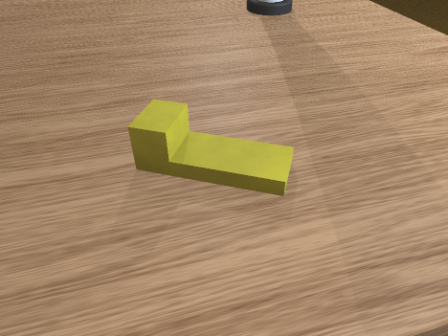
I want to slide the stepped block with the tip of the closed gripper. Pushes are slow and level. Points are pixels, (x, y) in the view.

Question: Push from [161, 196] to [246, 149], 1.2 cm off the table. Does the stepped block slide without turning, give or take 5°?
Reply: No.
